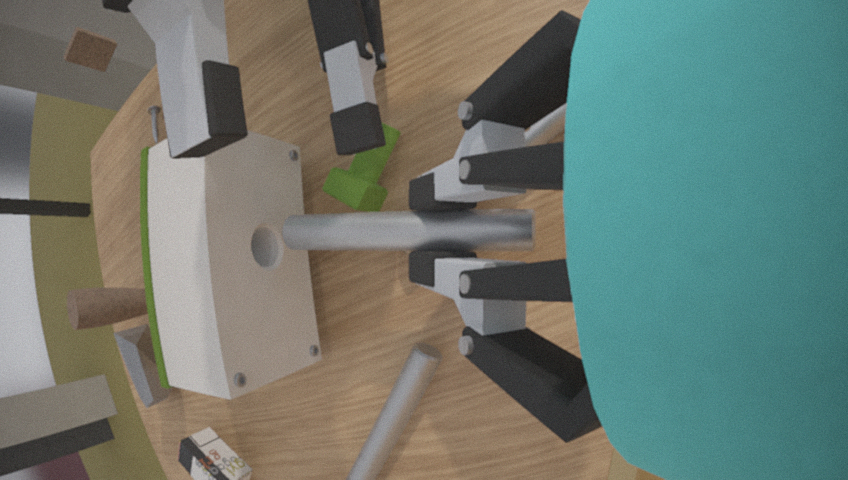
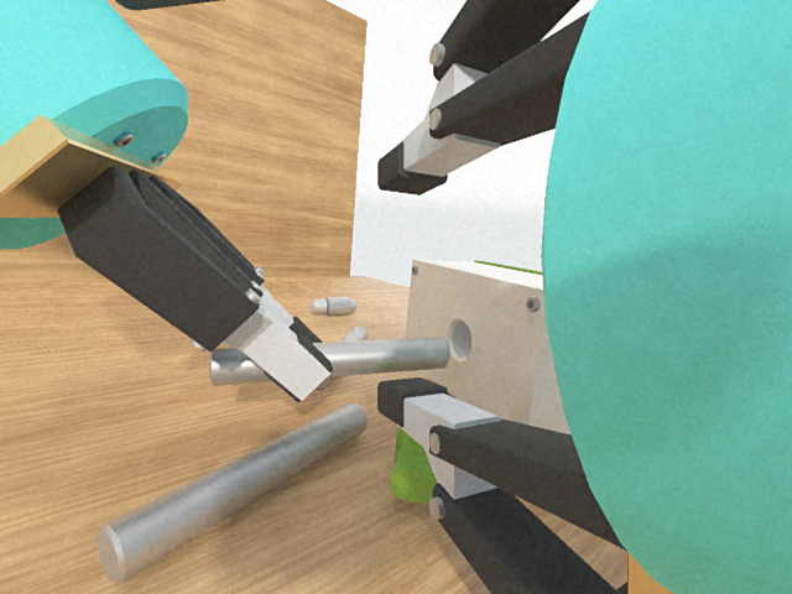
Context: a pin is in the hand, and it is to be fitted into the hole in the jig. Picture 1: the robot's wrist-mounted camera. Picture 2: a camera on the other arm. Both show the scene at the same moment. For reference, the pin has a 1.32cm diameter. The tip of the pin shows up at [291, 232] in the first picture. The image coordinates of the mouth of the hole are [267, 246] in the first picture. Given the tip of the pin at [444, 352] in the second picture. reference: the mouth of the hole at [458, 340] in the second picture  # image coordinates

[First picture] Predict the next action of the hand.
Swing the pin's rear end 7° up in the image, pivoting on its leading end. Shift the pin 3.8 mm down in the image and 4.1 mm towards the camera. Then slide it straight in.
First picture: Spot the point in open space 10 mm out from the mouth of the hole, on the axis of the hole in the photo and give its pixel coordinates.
[286, 243]
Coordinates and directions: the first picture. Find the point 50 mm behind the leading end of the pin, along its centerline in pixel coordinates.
[414, 230]
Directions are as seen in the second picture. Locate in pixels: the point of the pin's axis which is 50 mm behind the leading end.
[323, 360]
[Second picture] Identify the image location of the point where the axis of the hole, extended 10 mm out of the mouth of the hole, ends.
[439, 340]
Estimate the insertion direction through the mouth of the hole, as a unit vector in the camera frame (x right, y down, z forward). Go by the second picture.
[0.91, 0.01, 0.42]
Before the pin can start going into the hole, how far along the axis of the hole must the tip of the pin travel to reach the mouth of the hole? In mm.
9.8 mm
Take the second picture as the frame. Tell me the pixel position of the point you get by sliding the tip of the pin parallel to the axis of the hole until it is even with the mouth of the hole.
[463, 351]
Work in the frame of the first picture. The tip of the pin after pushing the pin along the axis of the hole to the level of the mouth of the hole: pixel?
[273, 235]
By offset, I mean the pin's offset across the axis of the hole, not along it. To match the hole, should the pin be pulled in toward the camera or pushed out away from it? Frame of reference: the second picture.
Pushed out
